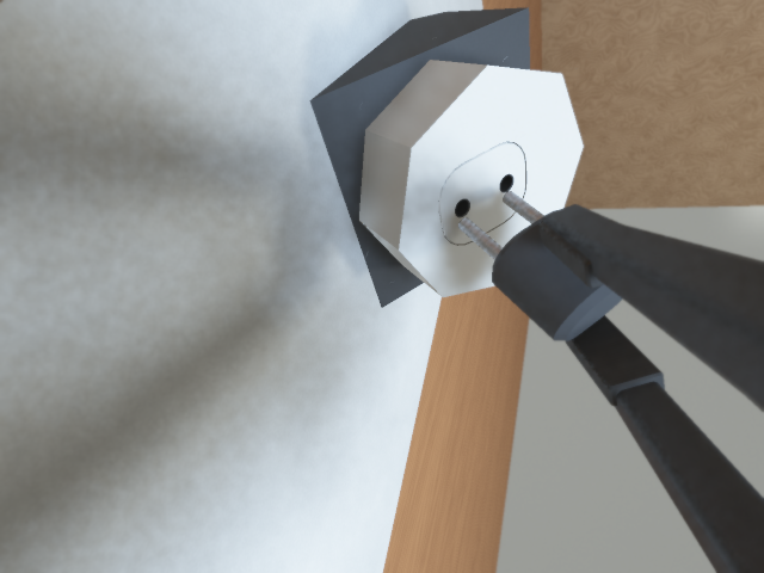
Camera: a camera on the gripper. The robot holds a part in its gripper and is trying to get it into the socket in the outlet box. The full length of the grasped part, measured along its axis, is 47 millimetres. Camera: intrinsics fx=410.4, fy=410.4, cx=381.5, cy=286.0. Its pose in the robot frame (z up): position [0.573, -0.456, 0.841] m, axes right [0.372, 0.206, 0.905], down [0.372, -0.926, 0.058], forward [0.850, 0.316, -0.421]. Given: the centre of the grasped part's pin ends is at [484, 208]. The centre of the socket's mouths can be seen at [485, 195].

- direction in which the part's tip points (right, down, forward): [-0.56, -0.65, 0.50]
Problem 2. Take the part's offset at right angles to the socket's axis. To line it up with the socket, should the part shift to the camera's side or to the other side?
the other side
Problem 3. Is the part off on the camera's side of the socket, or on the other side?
the camera's side
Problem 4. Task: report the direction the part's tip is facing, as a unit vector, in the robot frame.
[-0.02, 0.65, -0.76]
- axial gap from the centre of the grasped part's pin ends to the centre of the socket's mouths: 4.0 mm
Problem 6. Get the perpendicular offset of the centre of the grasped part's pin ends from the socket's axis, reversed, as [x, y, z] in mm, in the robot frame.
[-0.2, 3.4, 2.4]
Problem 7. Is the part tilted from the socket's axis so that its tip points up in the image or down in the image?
up
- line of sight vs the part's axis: 62 degrees
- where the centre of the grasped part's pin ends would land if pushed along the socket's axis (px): [476, 204]
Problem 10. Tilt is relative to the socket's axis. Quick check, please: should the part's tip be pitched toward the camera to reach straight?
No
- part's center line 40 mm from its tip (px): [584, 289]
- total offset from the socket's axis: 4.1 mm
